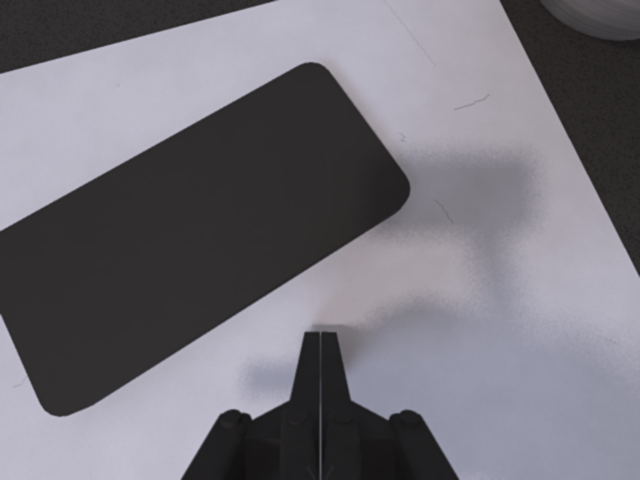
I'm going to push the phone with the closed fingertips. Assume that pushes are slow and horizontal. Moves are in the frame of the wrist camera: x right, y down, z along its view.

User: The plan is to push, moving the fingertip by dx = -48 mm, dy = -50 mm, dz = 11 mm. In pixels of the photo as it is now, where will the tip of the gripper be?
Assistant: (202, 225)

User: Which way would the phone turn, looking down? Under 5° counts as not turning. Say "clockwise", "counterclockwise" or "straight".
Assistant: straight

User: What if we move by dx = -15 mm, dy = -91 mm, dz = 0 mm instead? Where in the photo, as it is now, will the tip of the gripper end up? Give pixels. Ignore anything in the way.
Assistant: (279, 117)

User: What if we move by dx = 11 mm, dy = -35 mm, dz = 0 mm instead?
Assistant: (349, 263)

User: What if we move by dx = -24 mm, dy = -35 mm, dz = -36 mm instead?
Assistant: (232, 271)
